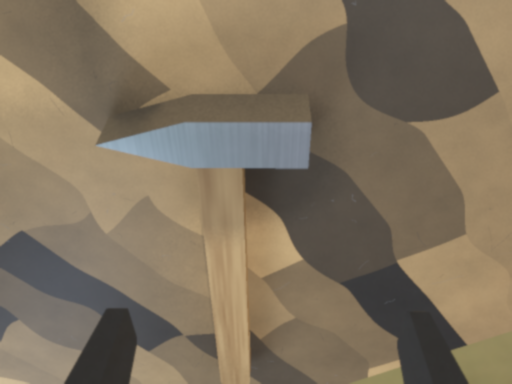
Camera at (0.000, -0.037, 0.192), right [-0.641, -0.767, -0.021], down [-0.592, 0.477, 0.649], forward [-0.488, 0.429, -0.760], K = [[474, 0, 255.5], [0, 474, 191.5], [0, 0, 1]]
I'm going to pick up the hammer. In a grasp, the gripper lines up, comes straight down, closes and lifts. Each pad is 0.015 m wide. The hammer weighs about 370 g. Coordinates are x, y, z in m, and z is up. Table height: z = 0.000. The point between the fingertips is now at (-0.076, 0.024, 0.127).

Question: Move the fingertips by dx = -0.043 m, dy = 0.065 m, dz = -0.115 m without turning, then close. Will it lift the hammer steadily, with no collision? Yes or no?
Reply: Yes
